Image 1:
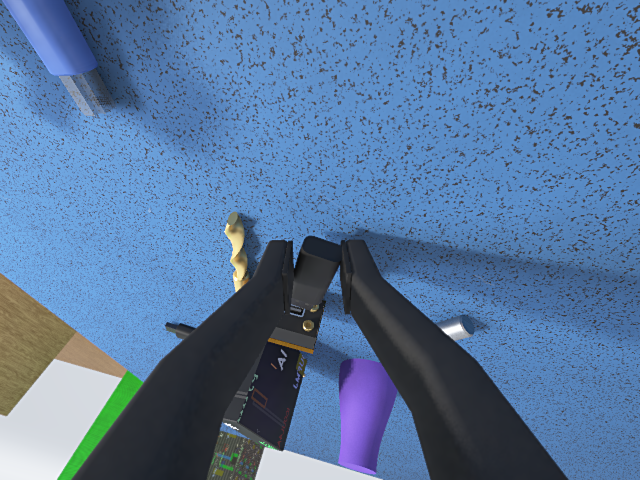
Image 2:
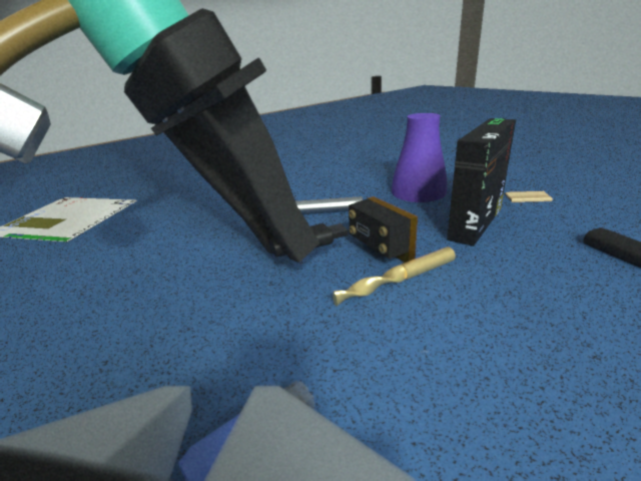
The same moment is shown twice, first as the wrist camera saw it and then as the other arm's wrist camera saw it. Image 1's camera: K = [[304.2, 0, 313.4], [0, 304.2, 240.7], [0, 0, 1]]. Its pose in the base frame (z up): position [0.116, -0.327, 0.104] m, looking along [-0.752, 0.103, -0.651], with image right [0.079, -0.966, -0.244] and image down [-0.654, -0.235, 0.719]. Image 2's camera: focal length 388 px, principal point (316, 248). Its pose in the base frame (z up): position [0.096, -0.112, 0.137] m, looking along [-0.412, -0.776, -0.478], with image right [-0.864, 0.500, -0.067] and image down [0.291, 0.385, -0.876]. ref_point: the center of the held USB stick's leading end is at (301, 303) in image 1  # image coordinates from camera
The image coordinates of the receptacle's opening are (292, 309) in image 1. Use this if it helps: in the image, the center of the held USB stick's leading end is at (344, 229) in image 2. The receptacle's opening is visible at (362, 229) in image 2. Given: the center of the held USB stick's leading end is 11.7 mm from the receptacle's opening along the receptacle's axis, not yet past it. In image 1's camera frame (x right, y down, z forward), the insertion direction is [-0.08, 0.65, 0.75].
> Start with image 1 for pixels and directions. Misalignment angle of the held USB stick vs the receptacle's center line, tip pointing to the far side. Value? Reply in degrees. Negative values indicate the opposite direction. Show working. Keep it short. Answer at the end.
Tip at (301, 303)
50 mm back along its center line: (322, 249)
If it were straight, that would be at (306, 244)
The difference has a component of 3.2 px to the near side
At about 1.83 px/mm, that's 3.2 / 1.83 = 1.7 mm
Its back end leans asin(1.7 / 50) = 2° that way, so its tip points to the far side
=> 2

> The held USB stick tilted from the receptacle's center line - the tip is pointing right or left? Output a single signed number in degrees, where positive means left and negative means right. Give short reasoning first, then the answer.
Tip at (301, 303)
50 mm back along its center line: (322, 249)
If it were straight, that would be at (306, 244)
The difference has a component of 16.1 px right
At about 2.38 px/mm, that's 16.1 / 2.38 = 6.8 mm
Its back end leans asin(6.8 / 50) = 8° that way, so its tip points left
=> 8

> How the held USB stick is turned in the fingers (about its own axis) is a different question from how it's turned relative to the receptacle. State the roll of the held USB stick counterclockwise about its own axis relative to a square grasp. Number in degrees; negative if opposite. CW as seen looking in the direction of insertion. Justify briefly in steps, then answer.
Across its tip, its midline runs from (290, 300) to (311, 307)
Square in the fingers, that would run from (290, 302) to (312, 305)
So it's rolled about 14° clockwise
=> -14

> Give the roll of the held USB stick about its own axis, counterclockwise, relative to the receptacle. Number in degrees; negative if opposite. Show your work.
Across its tip, its midline runs from (290, 300) to (311, 307)
Matched to the receptacle, that would run from (290, 300) to (311, 307)
So it's rolled about 0°
=> 0

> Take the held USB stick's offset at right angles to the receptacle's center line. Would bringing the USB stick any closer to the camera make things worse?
Yes

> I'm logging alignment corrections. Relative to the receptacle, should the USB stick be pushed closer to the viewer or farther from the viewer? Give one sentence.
It should be pushed farther from the viewer.
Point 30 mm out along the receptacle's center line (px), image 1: (294, 280)
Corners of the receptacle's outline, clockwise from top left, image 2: (357, 223), (368, 229), (368, 235), (357, 229)
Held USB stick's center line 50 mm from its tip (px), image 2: (273, 246)
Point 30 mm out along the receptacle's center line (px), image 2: (325, 241)
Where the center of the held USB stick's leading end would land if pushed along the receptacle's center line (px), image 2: (358, 224)
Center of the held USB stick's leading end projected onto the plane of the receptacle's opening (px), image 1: (300, 314)
